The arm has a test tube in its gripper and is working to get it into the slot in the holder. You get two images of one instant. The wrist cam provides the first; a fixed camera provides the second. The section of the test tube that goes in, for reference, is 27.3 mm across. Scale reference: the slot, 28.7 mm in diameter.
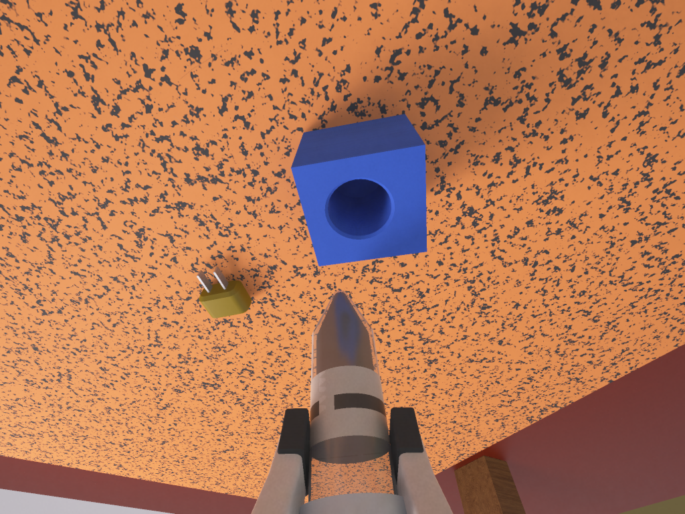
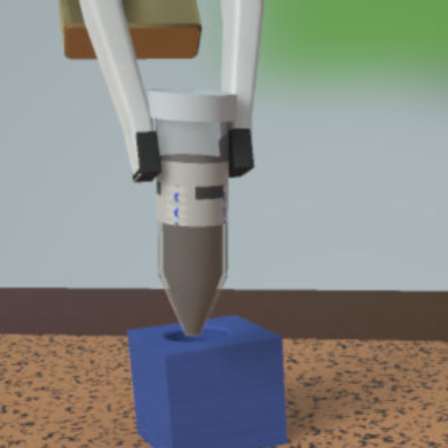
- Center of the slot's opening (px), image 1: (359, 210)
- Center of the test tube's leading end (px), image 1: (340, 294)
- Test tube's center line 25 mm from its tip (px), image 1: (342, 336)
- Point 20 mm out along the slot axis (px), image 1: (361, 234)
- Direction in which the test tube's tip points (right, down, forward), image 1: [-0.05, -0.66, 0.75]
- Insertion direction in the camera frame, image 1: [0.00, -0.60, 0.80]
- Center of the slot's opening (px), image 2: (197, 333)
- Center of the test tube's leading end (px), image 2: (193, 333)
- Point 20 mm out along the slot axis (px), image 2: (193, 290)
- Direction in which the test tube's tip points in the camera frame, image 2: [-0.06, 0.93, 0.36]
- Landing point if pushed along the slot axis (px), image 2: (195, 358)
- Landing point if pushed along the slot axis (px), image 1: (340, 281)

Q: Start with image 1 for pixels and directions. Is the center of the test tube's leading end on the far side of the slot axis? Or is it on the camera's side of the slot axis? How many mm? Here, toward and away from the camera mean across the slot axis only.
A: 41.7 mm to the far side

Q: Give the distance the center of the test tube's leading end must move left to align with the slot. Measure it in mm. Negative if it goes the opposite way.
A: -10.3

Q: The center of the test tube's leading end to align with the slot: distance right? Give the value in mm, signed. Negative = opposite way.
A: 10.3

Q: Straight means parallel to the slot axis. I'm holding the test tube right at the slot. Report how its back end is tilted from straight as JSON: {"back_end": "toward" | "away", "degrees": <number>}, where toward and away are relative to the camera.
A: {"back_end": "away", "degrees": 5}

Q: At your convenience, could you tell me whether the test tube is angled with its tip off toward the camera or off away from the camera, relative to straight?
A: Toward

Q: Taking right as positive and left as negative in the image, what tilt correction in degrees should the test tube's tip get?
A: 3°

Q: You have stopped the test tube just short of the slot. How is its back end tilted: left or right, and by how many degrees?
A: Right, 3°

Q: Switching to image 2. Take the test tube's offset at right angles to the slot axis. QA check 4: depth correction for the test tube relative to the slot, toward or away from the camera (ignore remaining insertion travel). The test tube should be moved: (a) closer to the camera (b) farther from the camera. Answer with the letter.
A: b

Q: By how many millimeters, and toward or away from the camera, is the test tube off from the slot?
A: 42.9 mm toward the camera.
